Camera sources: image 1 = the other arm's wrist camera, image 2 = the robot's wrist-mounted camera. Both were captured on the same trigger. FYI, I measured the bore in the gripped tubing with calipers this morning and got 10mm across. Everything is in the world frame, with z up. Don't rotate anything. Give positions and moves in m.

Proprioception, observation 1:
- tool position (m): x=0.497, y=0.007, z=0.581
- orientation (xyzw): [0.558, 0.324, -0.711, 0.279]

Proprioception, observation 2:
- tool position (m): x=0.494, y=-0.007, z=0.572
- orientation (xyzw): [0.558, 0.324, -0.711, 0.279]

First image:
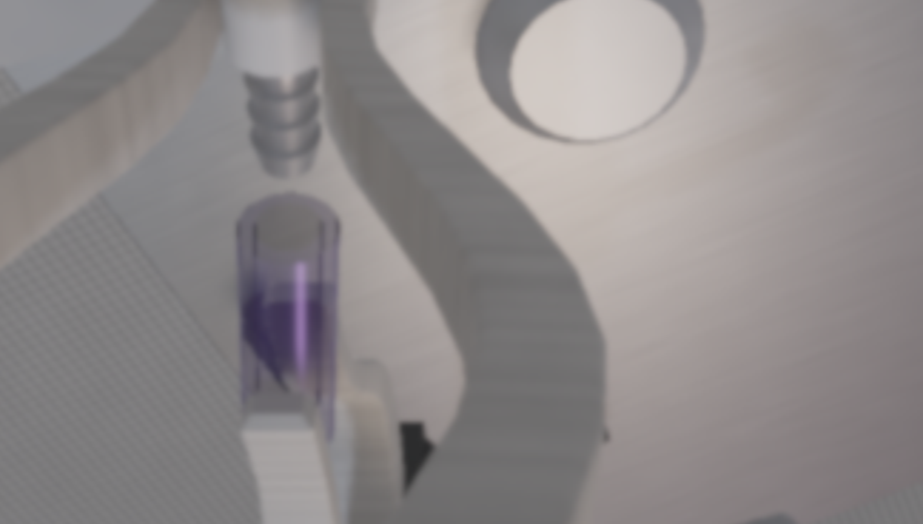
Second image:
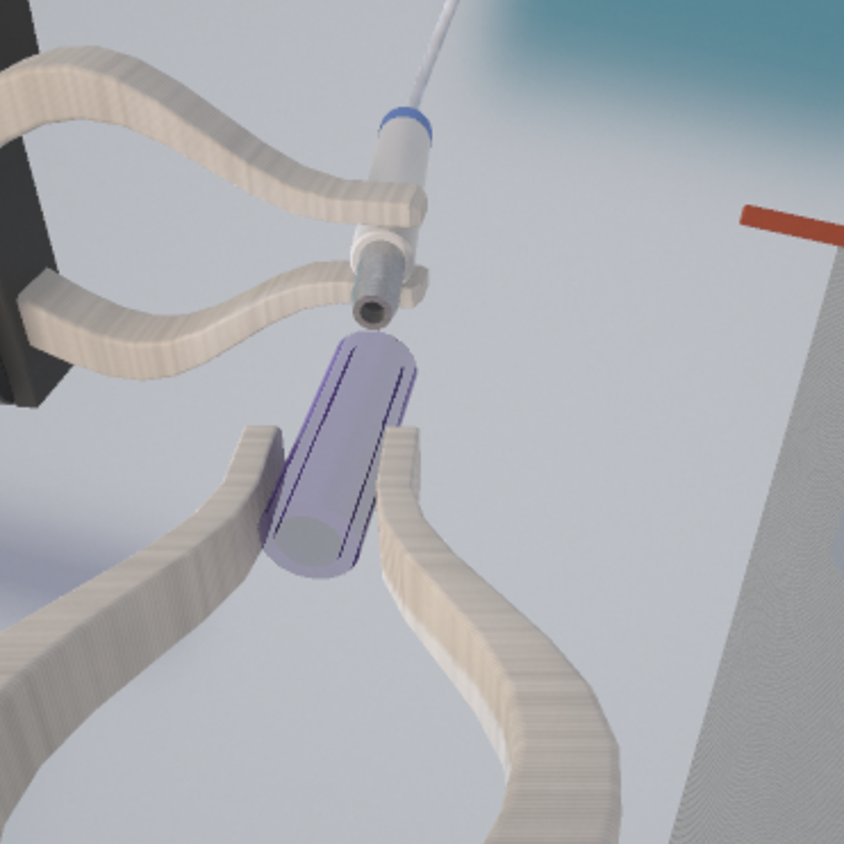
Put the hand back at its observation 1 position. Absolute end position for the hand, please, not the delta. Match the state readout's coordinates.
x=0.497, y=0.007, z=0.581
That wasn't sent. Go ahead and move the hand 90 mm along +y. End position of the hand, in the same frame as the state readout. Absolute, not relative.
x=0.494, y=0.083, z=0.572
